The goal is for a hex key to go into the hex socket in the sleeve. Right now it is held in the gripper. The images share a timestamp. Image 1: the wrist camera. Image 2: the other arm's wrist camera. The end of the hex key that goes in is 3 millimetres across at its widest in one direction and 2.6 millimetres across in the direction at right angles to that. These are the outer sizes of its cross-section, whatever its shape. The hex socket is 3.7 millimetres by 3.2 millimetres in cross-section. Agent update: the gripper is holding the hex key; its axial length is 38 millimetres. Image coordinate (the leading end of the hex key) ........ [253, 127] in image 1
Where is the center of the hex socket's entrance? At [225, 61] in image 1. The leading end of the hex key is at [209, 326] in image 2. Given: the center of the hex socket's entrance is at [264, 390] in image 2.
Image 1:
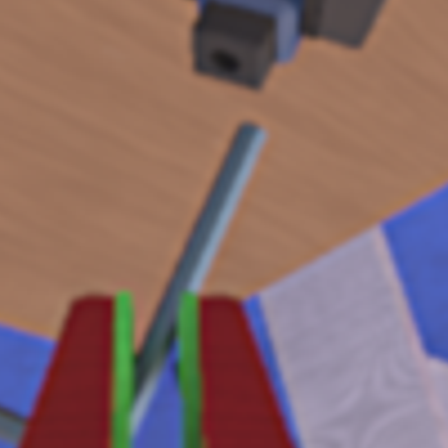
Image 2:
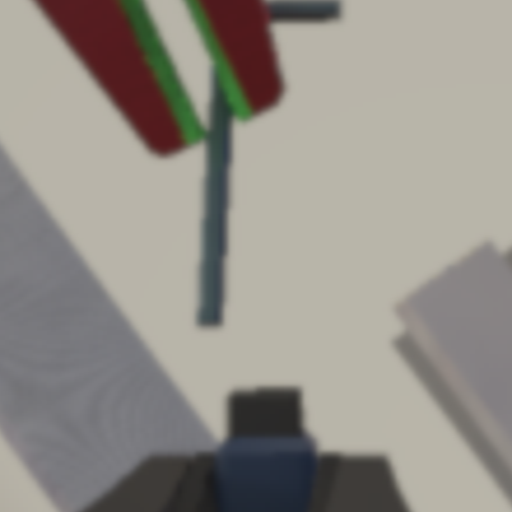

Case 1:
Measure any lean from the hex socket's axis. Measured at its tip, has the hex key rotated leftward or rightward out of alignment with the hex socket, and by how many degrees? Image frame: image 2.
Leftward, 4°

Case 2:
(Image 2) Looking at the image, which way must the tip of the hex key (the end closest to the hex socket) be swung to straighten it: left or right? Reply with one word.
right

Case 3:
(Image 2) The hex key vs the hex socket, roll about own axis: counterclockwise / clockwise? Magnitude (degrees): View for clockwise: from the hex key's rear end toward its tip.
Hard to tell from this view: probably between 15° clockwise and 38° counterclockwise. A closer look or another angle would help.

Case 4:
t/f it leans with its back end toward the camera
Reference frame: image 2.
false

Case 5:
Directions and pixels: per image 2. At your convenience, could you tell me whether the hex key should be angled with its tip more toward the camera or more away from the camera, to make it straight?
Away
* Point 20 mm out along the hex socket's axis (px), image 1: [148, 210]
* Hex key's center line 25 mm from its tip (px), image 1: [151, 356]
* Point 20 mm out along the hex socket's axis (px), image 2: [259, 201]
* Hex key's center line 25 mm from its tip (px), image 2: [221, 106]
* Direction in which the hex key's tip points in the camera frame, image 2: [-0.01, 0.99, -0.15]
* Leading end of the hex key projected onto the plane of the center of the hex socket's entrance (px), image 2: [211, 391]
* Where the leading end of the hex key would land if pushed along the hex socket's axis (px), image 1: [277, 78]

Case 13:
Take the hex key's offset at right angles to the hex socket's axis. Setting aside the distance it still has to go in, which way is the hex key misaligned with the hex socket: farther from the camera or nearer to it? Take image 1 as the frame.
Nearer

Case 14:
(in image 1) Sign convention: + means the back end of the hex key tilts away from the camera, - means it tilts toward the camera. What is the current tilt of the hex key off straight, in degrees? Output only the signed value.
+17

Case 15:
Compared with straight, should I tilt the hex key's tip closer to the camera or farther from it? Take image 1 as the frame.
Farther from the camera.
